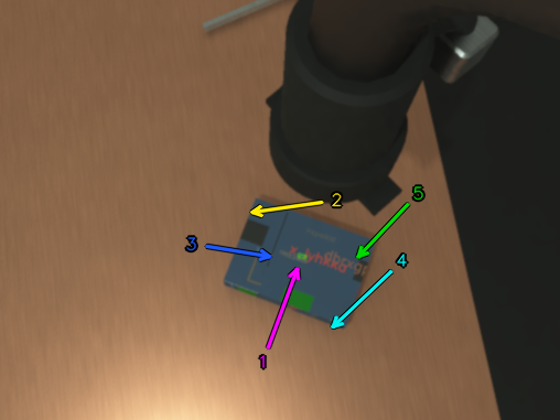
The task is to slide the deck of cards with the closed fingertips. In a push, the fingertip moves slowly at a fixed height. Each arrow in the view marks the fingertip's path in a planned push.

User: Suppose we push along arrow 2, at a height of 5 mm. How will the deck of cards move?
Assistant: It slides, and turns counterclockwise by about 15° (seen from above).
